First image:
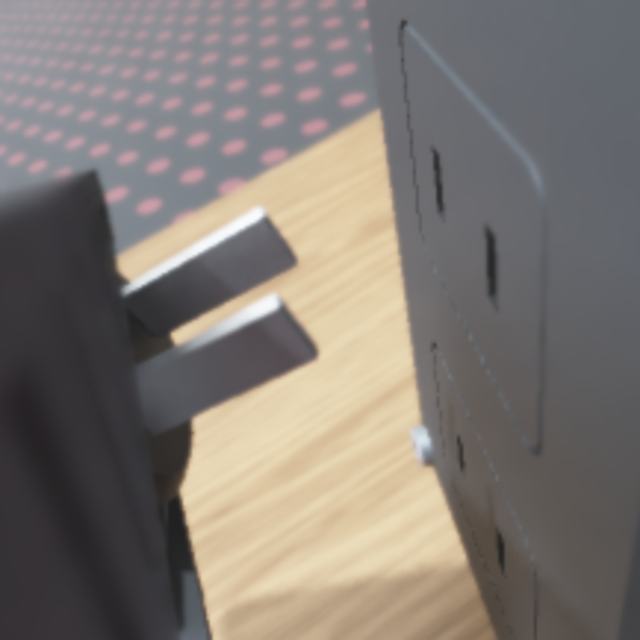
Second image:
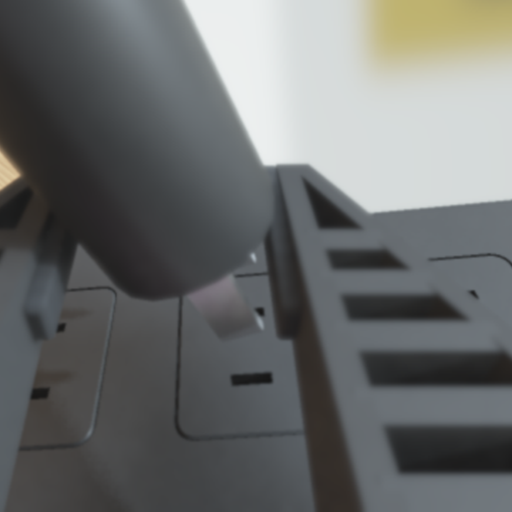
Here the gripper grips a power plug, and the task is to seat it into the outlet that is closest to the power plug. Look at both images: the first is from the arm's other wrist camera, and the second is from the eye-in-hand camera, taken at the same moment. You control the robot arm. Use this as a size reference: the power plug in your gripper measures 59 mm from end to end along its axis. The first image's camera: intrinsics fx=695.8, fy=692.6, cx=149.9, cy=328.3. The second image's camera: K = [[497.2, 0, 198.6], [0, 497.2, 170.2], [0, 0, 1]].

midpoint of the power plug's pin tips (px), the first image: x=291, y=276
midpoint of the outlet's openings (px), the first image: x=462, y=223
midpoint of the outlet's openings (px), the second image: x=248, y=344
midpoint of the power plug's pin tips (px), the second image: x=240, y=298
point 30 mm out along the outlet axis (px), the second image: x=232, y=216
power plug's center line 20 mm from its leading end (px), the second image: x=182, y=208
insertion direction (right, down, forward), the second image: [0.13, 0.79, 0.60]
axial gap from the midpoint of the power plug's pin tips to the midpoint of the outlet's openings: 13.7 mm
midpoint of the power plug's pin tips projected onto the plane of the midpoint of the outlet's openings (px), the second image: x=246, y=349
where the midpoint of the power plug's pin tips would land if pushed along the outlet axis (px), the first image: x=466, y=232

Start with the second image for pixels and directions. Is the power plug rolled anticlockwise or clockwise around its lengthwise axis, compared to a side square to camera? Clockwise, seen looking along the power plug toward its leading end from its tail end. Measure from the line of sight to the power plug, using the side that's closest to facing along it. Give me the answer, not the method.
clockwise

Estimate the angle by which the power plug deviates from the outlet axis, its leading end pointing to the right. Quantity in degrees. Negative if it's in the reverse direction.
17.7

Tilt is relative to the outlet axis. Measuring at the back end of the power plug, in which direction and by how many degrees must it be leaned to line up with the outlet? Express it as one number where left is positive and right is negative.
-17.7°

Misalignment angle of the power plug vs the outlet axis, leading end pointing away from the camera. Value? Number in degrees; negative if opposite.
-1.4

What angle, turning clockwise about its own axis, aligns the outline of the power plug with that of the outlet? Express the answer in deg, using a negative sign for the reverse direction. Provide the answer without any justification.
0.0

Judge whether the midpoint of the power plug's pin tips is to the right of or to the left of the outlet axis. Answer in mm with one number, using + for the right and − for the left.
-0.4

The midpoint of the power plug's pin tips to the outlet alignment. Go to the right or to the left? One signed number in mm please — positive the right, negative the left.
0.4

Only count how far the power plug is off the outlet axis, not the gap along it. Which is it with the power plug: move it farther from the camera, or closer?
Move it farther from the camera, 0.9 mm.
